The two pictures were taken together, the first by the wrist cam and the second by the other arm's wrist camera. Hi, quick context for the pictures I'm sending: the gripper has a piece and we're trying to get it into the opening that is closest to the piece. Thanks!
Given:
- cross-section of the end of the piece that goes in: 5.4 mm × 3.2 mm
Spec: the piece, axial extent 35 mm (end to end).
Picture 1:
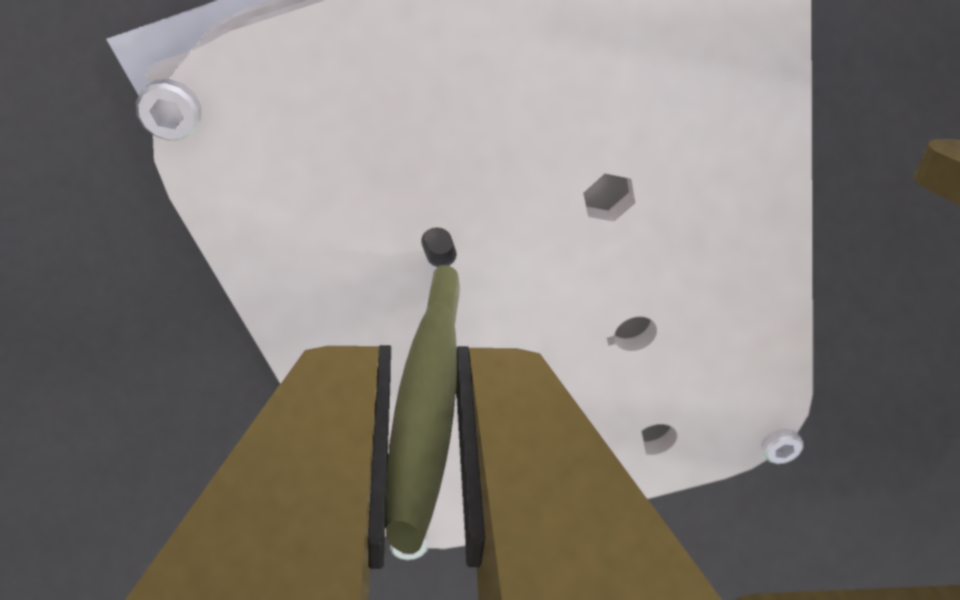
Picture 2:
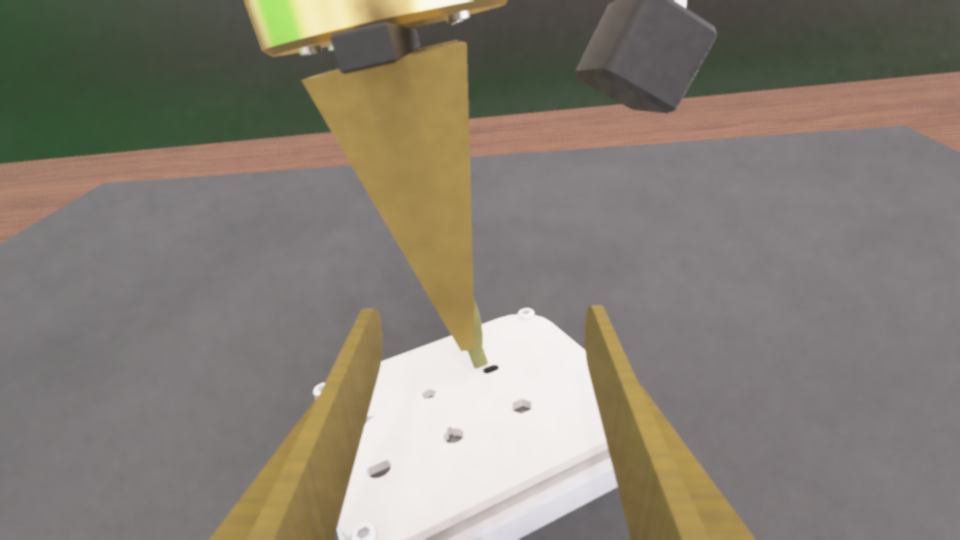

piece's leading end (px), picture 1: (447, 280)
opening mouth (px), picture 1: (439, 247)
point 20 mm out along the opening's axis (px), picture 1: (449, 346)
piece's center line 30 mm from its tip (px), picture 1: (412, 489)
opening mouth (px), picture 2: (490, 369)
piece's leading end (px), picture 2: (481, 365)
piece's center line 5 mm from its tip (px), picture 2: (476, 352)
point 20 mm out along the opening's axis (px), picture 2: (482, 319)
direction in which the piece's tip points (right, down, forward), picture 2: [0.31, 0.90, 0.30]
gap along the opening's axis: 3.0 mm
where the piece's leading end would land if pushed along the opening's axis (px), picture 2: (482, 372)
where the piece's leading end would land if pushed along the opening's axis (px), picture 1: (445, 267)
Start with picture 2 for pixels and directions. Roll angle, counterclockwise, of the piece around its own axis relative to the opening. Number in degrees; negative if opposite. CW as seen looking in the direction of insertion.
-11
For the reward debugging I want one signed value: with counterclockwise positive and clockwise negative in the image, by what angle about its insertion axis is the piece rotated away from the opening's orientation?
-11°
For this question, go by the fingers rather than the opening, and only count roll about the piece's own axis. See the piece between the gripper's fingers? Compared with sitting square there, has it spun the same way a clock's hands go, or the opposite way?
It has spun the opposite way to a clock's hands, by 10°.
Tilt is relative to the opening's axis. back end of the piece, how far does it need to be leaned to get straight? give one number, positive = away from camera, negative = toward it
-10°
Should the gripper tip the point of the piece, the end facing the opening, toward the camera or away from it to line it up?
Away from it
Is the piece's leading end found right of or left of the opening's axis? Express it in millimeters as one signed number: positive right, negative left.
-3.0
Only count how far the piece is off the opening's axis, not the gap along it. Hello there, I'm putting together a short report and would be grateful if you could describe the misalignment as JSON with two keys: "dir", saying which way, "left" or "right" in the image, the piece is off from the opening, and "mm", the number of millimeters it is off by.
{"dir": "left", "mm": 3.0}
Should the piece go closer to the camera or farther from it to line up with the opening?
Farther
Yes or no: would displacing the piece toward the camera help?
No
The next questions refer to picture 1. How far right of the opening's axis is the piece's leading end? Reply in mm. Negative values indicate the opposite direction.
0.5
